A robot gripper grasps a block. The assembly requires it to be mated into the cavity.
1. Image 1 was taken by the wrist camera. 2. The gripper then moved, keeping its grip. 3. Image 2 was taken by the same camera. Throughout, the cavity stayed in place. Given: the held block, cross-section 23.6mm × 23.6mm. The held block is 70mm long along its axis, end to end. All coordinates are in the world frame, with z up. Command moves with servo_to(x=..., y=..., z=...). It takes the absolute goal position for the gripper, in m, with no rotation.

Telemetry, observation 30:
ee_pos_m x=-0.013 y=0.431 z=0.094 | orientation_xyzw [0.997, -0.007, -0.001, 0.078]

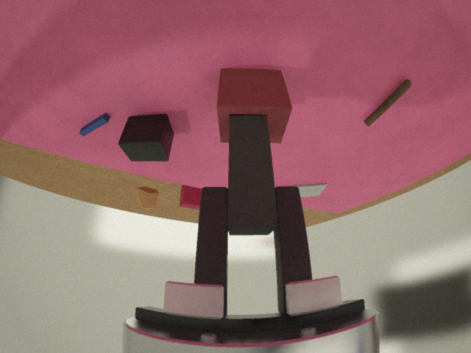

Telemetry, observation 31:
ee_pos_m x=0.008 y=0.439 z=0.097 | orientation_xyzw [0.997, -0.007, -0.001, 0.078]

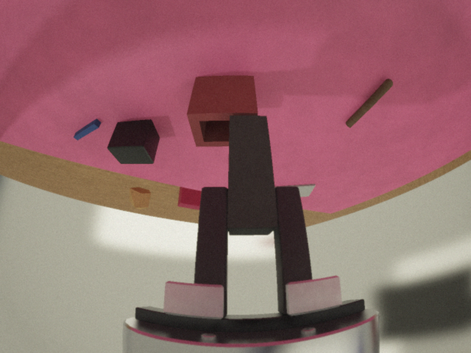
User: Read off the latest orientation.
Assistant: [0.997, -0.007, -0.001, 0.078]
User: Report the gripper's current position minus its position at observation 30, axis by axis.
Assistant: x=0.021 y=0.008 z=0.003
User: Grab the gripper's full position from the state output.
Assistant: x=0.008 y=0.439 z=0.097
